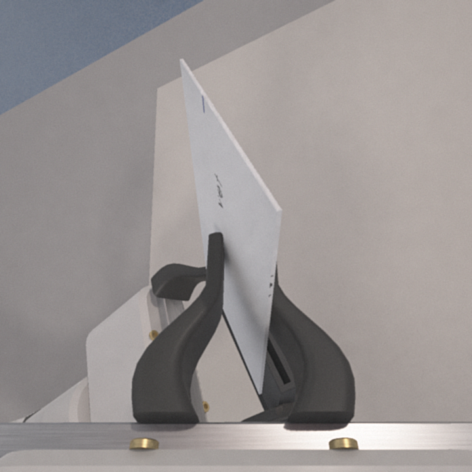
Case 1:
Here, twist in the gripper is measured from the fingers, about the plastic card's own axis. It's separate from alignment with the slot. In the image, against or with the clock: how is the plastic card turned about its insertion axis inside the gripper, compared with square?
against the clock
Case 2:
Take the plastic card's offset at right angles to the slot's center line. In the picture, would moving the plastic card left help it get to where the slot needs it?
No
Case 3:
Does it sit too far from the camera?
No.
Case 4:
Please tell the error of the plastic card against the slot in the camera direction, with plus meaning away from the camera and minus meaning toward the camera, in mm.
-5.6 mm
